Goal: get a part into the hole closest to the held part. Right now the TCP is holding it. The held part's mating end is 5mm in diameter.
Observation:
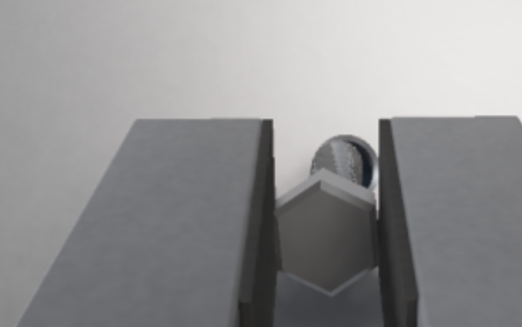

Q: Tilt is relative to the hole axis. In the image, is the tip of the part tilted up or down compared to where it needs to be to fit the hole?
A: up

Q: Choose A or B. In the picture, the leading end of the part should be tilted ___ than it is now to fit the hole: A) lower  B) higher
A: A

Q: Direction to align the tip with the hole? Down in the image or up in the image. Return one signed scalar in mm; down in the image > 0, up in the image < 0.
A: 0.2

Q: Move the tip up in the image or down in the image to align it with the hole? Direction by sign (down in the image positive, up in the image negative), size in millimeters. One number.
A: 0.2

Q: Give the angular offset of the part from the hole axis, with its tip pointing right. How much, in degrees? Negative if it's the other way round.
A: 3

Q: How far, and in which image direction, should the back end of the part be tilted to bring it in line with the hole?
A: 3° to the right

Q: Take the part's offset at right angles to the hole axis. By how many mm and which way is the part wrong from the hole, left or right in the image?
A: 0.8 mm left

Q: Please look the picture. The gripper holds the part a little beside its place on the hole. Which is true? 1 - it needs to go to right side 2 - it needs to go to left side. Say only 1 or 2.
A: 1

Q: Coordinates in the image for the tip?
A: (337, 164)

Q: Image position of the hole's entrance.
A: (345, 169)

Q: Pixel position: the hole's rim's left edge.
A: (316, 169)

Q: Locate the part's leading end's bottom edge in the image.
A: (338, 189)

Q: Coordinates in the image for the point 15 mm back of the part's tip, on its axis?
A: (329, 219)

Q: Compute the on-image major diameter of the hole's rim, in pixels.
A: 59 px

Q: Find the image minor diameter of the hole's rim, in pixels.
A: 57 px

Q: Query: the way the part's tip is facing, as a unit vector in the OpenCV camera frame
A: [0.07, -0.06, 1.00]

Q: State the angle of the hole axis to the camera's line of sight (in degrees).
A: 4°

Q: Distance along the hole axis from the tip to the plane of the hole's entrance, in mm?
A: Can't tell exactly from nearly end-on: about 0 to 7 mm. A look from the side would settle it.

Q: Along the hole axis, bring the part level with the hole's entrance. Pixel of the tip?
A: (337, 167)

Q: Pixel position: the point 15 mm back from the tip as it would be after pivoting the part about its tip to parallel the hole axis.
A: (337, 150)

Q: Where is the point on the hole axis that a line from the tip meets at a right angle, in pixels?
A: (345, 166)
